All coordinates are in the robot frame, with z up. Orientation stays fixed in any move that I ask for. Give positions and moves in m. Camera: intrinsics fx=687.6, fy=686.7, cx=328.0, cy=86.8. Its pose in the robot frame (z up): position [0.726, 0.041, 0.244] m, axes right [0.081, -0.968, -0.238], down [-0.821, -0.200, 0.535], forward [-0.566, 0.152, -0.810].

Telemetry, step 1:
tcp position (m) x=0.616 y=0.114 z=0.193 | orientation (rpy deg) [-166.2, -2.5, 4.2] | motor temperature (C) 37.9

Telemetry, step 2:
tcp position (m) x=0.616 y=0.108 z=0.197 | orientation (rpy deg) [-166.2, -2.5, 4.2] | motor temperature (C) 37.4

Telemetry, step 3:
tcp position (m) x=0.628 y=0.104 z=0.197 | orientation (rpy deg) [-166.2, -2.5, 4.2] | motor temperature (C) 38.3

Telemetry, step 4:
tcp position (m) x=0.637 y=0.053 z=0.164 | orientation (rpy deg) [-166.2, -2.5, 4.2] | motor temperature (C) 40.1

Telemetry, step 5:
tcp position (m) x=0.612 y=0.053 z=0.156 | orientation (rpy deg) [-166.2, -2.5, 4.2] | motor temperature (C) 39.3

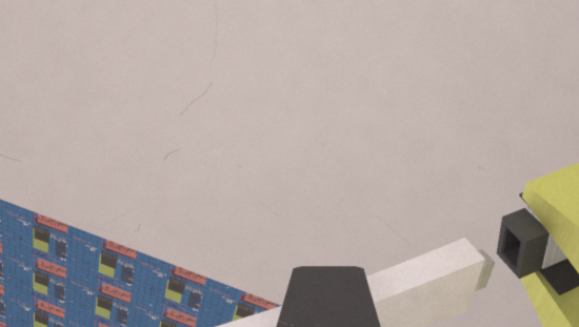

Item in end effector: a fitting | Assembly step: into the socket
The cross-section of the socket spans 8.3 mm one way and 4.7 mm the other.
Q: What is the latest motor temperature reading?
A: 39.3 C
